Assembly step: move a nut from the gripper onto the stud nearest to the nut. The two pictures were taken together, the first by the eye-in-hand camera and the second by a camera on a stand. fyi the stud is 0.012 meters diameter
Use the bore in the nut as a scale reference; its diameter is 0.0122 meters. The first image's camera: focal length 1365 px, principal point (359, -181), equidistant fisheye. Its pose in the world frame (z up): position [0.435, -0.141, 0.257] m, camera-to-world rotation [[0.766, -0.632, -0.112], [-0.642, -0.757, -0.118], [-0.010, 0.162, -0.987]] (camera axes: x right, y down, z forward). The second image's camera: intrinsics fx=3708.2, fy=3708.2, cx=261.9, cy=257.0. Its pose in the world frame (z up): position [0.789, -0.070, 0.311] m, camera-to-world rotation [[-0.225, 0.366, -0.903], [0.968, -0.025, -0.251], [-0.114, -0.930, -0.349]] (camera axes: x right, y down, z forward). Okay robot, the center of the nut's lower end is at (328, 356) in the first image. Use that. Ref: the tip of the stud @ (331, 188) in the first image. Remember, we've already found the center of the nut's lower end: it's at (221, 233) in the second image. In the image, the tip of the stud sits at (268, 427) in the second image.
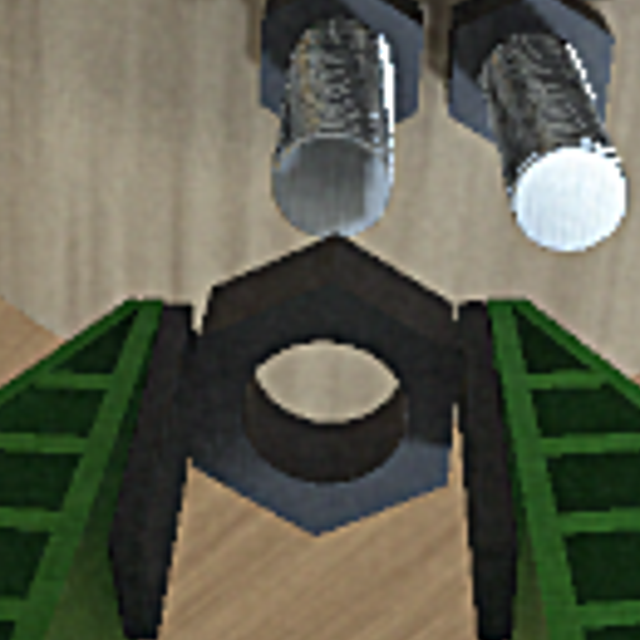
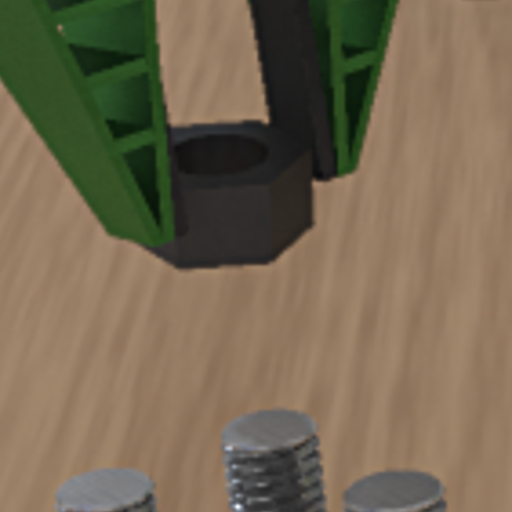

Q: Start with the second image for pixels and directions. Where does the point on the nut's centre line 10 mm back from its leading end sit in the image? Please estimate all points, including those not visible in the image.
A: (216, 156)

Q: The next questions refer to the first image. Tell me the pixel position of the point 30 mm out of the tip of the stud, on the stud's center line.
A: (320, 352)

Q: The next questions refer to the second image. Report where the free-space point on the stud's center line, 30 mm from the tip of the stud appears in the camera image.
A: (239, 192)

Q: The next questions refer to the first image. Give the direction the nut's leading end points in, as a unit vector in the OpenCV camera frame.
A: [0.01, -0.06, 1.00]

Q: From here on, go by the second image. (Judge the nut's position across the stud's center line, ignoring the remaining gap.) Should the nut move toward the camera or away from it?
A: toward

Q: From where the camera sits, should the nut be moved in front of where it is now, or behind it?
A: in front

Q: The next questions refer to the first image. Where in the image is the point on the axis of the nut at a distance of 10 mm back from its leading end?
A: (324, 414)

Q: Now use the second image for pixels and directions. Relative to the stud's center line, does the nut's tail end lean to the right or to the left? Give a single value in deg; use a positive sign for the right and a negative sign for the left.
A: 3

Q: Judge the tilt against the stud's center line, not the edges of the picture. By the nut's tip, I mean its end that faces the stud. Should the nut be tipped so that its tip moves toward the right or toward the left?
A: Its tip should move toward the right.

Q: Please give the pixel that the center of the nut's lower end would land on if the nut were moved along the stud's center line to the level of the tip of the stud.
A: (244, 420)

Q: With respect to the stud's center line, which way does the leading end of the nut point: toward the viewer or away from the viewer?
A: away

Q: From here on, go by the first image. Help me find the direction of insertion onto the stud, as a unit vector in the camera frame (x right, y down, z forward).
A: [0.01, -0.16, 0.99]

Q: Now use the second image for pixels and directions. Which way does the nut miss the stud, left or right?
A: left

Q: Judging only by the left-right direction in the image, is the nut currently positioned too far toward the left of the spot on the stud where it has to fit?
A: Yes

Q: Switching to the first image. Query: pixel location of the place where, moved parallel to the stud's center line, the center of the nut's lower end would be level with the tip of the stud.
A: (336, 226)

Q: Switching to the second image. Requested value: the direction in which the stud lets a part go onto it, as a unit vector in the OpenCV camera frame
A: [0.11, 0.93, 0.35]

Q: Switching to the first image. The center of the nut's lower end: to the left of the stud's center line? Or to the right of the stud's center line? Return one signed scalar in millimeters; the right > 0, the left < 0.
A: 1

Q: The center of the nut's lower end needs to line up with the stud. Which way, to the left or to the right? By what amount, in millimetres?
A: left, 1 mm
